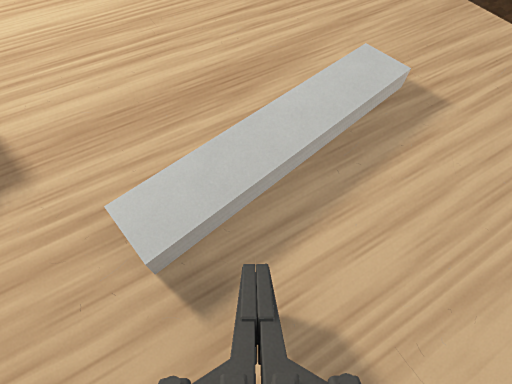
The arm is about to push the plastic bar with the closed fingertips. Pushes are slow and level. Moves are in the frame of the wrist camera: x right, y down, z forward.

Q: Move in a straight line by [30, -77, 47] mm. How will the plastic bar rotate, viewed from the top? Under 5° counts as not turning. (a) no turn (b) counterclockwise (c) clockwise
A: a

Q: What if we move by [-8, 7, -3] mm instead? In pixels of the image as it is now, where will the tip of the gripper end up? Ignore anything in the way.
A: [236, 300]
